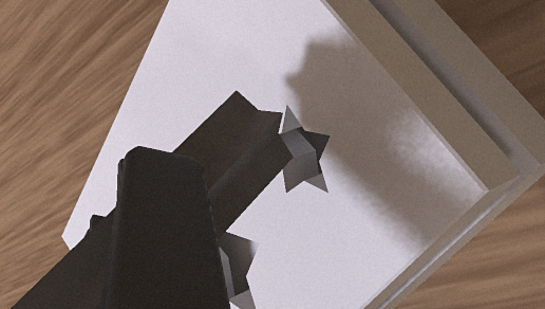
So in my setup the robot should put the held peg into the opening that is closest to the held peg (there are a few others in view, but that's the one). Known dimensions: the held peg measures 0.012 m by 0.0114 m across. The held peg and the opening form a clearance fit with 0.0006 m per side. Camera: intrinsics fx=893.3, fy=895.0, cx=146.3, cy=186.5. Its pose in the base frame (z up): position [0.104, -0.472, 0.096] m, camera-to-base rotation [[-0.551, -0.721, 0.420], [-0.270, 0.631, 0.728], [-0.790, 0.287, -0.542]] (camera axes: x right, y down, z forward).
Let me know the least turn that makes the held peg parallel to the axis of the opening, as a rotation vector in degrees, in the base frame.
[11, 18, 0]
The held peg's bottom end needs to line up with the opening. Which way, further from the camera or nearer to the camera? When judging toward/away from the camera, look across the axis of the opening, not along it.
Further
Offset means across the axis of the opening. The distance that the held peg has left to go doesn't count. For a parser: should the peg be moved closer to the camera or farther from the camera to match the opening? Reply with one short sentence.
It should be moved farther from the camera.
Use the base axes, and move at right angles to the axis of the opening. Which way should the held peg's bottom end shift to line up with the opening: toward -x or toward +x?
-x
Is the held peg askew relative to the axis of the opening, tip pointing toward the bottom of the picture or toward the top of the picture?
Up
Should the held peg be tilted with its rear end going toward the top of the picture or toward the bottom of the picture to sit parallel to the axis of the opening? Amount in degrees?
20.8° up
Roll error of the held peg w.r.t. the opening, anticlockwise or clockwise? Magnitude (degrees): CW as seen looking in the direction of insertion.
0.6° clockwise
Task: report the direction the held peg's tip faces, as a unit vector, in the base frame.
[0.30, -0.18, -0.93]
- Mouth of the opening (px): [297, 153]
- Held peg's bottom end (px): [257, 128]
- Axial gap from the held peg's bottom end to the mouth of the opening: 9.1 mm
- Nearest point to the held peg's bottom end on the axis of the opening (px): [252, 170]
